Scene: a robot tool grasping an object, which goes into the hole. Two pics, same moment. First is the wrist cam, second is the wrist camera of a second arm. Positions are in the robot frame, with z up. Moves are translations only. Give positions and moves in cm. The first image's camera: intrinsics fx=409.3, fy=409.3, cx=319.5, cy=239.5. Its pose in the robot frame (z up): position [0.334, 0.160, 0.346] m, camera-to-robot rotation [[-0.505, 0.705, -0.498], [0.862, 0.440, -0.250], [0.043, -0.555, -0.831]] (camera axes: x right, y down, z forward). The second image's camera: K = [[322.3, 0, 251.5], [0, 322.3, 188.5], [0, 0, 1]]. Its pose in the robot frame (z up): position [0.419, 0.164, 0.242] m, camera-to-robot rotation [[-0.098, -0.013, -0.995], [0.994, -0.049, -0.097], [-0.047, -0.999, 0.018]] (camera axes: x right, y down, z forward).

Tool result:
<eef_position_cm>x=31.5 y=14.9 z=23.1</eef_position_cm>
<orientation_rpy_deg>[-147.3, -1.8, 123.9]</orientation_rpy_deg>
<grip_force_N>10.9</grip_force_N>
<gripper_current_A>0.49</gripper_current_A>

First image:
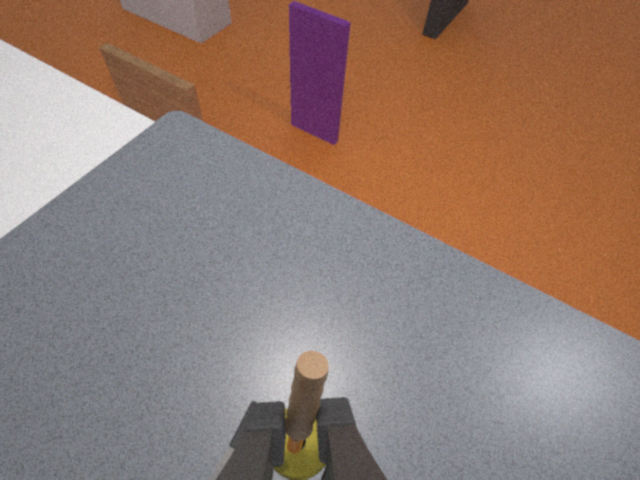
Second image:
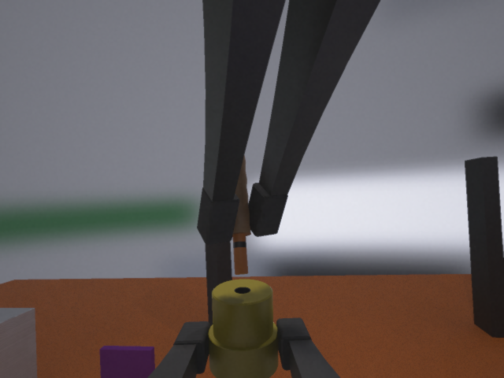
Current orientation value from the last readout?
[-147.3, -1.8, 123.9]
